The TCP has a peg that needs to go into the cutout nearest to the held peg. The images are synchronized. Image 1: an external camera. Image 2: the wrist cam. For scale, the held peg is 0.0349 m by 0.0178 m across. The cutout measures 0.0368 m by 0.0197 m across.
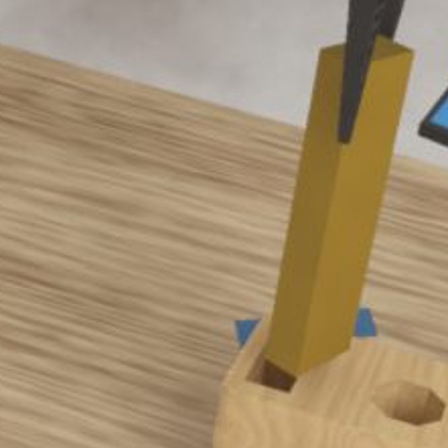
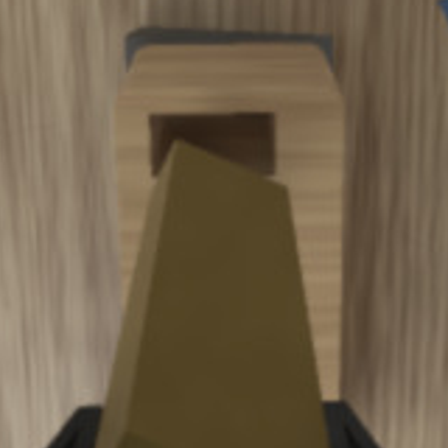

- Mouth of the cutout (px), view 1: [279, 364]
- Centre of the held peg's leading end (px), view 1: [307, 353]
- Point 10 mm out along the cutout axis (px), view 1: [282, 344]
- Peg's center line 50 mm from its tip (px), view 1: [328, 250]
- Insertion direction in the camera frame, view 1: [-0.17, 0.86, 0.49]
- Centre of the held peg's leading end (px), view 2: [219, 189]
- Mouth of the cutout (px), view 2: [213, 145]
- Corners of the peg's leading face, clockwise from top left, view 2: [176, 138], [287, 186], [261, 239], [150, 192]
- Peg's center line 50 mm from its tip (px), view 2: [217, 267]
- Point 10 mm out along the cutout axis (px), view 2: [212, 156]
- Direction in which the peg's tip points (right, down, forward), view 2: [-0.02, -0.26, 0.97]
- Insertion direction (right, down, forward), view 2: [-0.02, -0.26, 0.97]
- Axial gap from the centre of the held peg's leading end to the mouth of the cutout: 8 mm
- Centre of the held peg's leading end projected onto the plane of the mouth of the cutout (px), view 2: [219, 179]
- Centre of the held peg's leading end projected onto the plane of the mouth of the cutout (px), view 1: [304, 369]

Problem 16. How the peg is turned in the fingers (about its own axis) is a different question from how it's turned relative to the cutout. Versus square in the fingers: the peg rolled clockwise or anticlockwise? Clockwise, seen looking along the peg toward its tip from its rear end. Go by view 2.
Clockwise

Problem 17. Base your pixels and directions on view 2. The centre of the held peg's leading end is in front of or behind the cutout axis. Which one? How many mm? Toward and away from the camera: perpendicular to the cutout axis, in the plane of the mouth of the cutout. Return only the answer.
Behind, 11 mm

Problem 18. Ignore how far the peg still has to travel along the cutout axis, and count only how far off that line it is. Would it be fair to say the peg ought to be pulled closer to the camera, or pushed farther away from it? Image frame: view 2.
pulled

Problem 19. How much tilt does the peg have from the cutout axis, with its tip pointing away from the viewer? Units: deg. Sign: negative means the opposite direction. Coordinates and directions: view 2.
0.0

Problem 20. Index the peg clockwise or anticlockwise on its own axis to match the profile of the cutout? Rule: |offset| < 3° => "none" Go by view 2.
Anticlockwise
